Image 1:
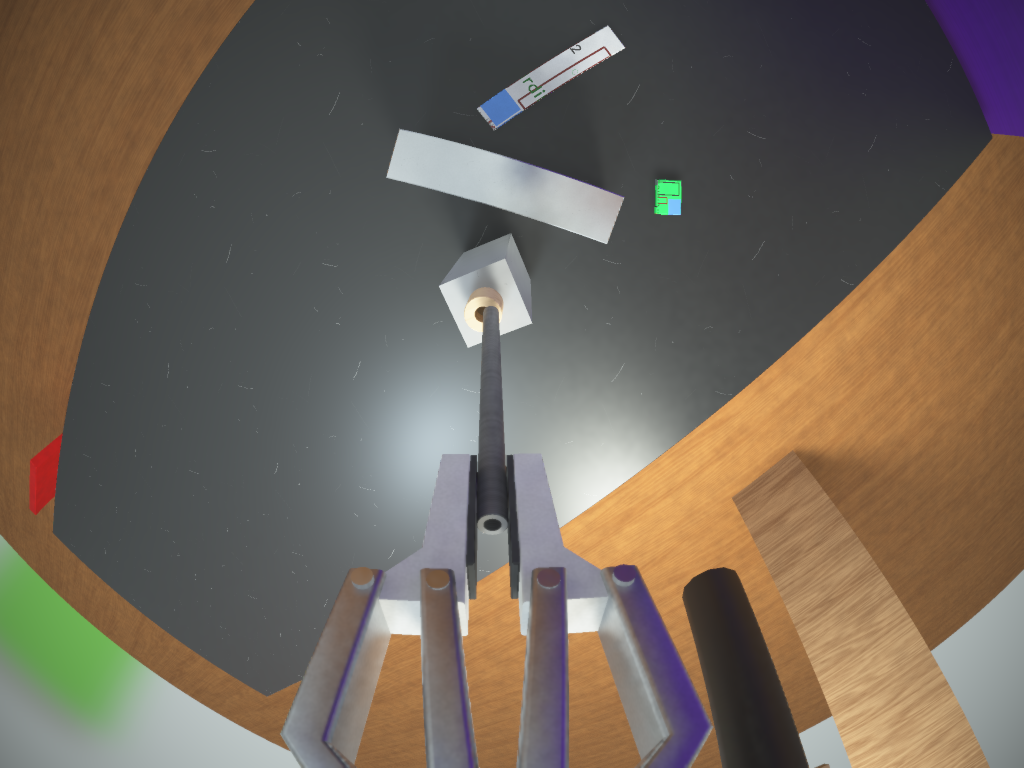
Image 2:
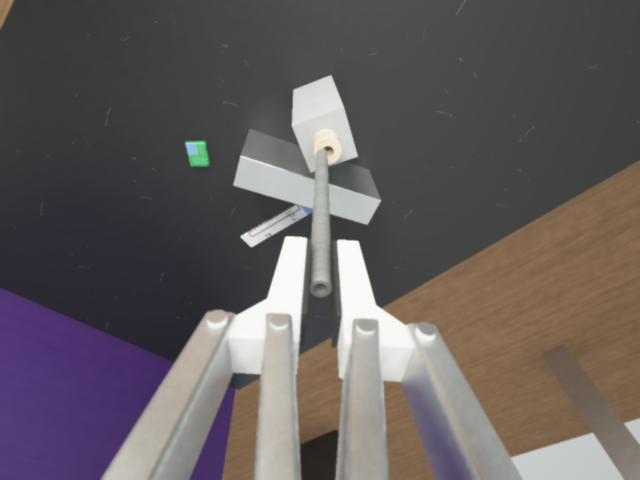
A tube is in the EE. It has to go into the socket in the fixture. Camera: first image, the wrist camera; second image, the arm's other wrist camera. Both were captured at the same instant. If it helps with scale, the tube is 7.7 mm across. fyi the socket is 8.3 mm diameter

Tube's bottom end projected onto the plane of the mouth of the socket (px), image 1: [491, 312]

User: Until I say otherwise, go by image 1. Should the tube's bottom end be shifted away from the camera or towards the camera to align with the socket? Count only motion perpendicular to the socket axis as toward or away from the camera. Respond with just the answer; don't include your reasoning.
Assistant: Away
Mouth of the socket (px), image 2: [327, 151]
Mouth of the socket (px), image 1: [482, 314]
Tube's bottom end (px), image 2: [321, 154]
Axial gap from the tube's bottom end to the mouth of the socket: 1.7 mm

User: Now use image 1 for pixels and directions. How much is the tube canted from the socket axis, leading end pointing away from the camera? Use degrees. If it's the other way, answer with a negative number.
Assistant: -3

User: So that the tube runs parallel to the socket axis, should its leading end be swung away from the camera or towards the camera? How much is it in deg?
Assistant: 3° away
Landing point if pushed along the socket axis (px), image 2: [321, 153]
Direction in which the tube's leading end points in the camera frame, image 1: [-0.04, -0.50, 0.86]
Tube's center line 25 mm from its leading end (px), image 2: [321, 167]
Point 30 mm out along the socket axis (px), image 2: [331, 171]
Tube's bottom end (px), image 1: [491, 313]
